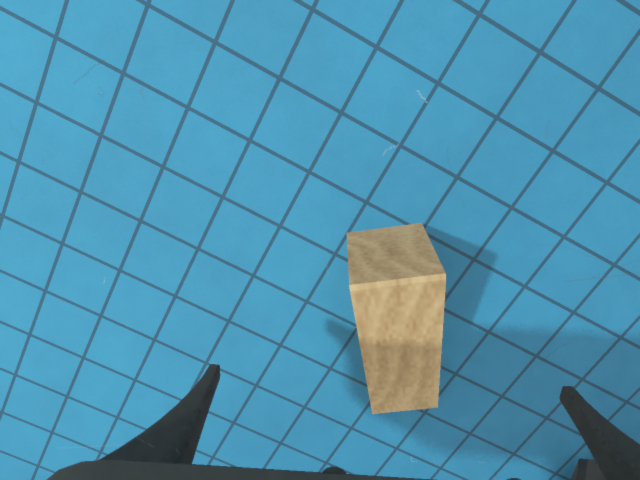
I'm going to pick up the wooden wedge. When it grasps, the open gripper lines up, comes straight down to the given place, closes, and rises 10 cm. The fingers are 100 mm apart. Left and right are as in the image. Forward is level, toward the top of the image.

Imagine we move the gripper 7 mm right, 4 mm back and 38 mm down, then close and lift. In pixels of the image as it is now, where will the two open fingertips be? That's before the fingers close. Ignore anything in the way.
[262, 316] and [533, 333]

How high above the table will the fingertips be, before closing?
20 mm

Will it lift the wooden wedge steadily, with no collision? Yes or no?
Yes

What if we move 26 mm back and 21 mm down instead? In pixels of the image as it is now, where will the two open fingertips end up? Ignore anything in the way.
[239, 395] and [521, 413]

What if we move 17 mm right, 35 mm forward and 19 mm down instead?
[280, 238] and [612, 258]
